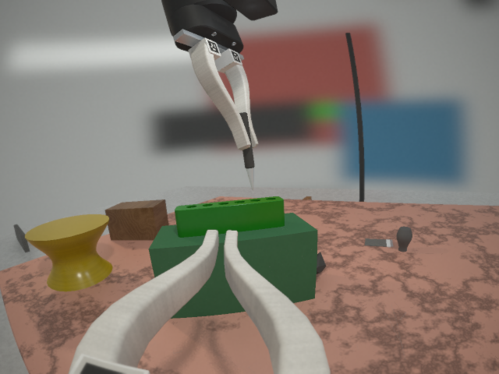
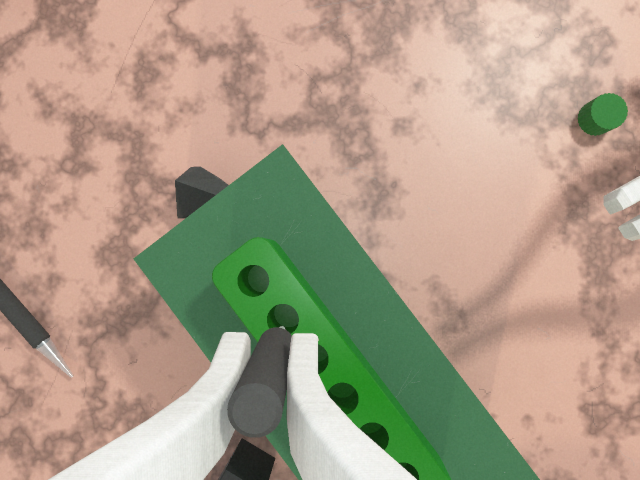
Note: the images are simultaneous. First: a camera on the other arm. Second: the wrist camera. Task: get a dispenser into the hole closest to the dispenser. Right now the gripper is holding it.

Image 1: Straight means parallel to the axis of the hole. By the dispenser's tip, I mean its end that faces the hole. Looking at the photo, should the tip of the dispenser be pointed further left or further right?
It should be pointed further left.
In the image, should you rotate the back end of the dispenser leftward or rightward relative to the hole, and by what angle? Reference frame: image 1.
Rightward, 3.9°
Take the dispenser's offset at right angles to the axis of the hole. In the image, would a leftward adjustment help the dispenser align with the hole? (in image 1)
No
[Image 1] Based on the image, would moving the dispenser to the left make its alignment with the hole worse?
Yes
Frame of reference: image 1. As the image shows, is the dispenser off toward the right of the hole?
No
